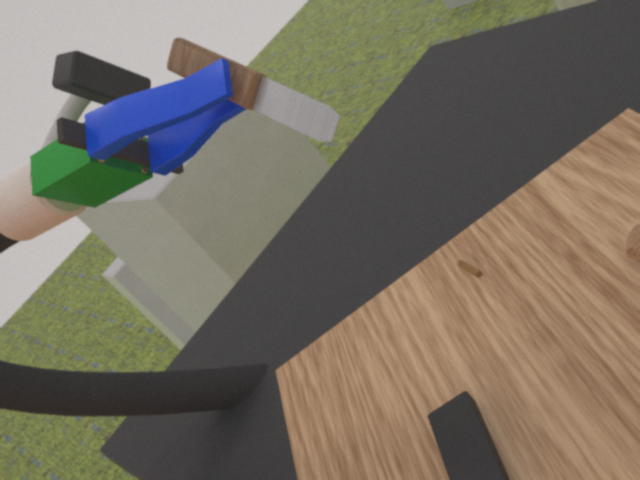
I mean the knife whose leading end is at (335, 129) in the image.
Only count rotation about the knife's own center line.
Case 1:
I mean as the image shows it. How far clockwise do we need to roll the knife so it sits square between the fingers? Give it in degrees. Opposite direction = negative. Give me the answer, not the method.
9
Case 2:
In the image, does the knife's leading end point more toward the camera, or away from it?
Toward
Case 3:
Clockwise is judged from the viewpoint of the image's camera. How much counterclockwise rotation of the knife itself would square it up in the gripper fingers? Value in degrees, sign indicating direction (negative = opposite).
-9
